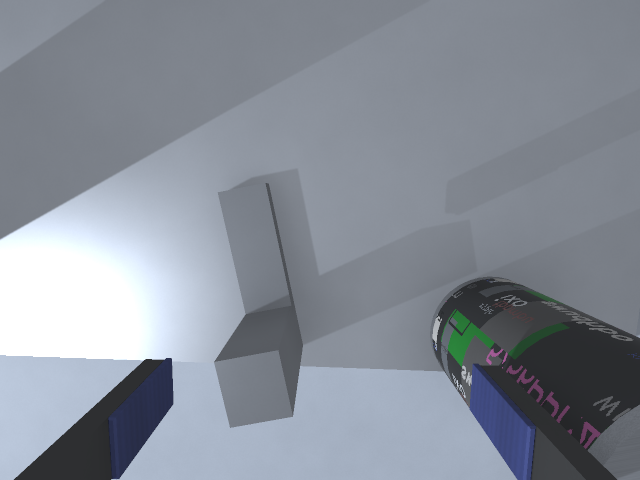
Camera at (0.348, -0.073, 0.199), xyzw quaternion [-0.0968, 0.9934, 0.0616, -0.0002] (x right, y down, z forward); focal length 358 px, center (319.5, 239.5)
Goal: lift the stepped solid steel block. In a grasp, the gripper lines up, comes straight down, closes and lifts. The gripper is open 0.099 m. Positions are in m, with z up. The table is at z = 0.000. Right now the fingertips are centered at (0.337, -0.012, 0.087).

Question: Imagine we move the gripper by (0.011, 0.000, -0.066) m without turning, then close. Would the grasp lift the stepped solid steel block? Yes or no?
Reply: Yes
